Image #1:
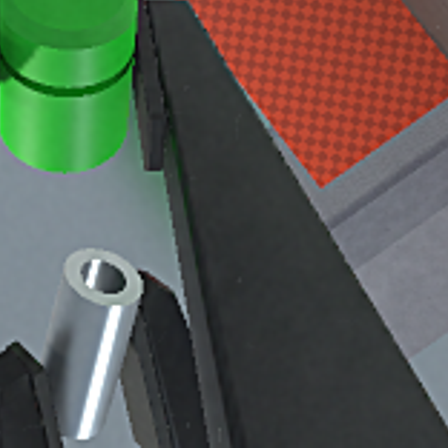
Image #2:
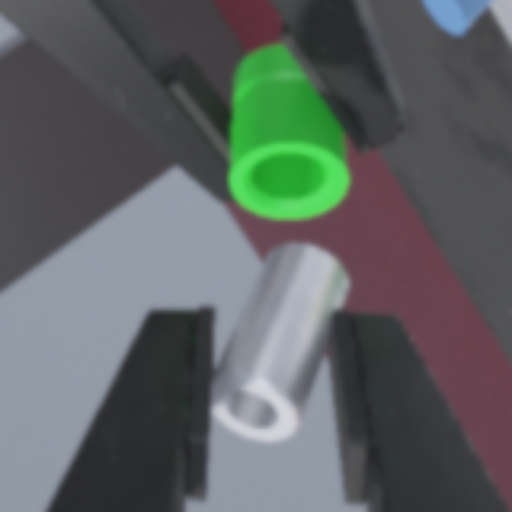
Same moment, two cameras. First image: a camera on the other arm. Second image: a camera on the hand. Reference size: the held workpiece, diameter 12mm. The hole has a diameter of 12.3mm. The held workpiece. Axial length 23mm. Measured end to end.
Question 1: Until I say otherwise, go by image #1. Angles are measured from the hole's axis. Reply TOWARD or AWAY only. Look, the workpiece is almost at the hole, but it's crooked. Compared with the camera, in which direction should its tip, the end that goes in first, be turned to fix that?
TOWARD
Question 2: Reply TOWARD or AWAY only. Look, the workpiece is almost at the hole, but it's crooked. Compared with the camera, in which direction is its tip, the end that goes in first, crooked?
AWAY
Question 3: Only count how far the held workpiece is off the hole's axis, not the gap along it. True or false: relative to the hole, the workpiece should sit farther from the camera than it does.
True
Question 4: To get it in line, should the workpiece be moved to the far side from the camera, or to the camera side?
To the far side from the camera, 6.7 mm.
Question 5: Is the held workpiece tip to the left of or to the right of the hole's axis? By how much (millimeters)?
7.3 mm right
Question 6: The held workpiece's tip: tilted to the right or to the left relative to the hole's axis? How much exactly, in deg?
10° right
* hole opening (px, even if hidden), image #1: [62, 119]
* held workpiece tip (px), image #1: [103, 276]
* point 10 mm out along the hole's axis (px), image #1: [60, 167]
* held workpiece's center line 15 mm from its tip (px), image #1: [80, 362]
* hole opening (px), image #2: [288, 182]
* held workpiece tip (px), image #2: [306, 275]
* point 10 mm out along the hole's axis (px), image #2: [289, 232]
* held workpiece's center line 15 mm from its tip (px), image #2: [272, 359]
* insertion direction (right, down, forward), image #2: [0.01, -0.70, 0.72]
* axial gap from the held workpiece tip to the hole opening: 24.6 mm
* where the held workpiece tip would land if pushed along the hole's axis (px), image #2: [302, 141]
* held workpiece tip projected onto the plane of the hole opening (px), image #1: [112, 161]
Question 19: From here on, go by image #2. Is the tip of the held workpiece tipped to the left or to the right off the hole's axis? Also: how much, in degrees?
18° right
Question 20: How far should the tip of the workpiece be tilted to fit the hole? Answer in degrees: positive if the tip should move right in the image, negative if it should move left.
-18°
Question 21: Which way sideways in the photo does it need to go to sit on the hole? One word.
left
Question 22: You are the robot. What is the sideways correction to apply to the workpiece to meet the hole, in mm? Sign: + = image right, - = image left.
-2.2 mm
